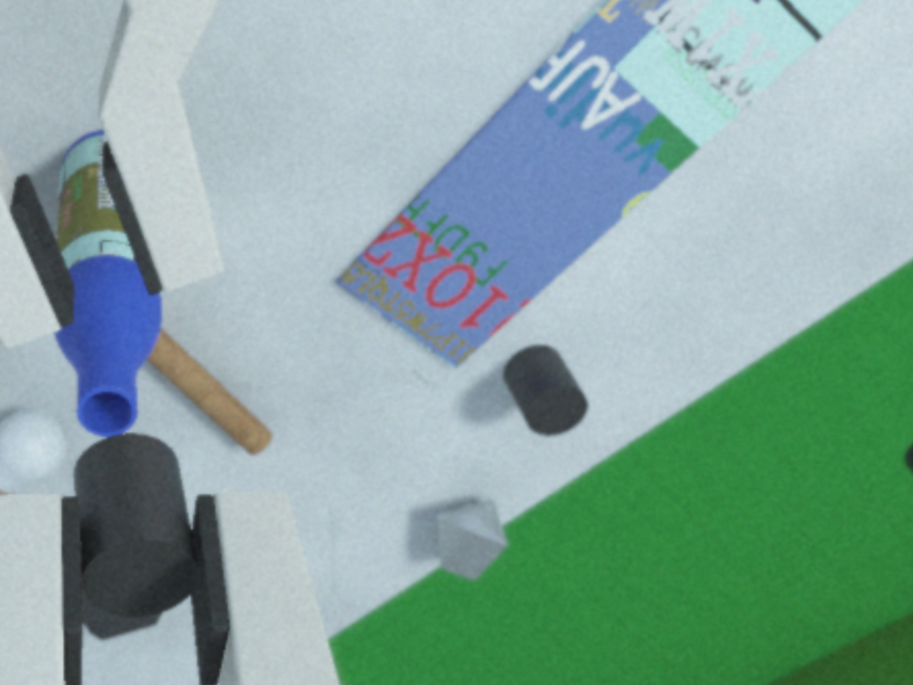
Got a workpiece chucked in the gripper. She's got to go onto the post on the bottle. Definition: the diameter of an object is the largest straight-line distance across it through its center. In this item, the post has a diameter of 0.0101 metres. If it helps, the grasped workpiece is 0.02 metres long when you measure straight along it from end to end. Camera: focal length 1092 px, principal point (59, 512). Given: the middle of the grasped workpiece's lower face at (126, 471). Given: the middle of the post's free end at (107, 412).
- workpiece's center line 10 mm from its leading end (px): (133, 523)
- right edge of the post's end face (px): (138, 412)
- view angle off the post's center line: 35°
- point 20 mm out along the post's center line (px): (107, 488)
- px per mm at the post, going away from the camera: 5.1
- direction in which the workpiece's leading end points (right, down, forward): [-0.05, -0.71, 0.70]
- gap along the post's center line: 27 mm
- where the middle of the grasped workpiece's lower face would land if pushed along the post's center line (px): (123, 365)
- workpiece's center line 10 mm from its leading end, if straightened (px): (127, 518)
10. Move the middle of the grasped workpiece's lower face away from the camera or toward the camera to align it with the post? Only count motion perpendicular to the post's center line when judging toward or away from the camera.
away
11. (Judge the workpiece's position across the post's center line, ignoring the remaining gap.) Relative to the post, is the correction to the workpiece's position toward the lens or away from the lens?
Away from the lens
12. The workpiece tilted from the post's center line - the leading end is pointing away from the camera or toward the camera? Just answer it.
toward
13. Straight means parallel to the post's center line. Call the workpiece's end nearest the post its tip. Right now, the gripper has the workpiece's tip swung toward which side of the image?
Left
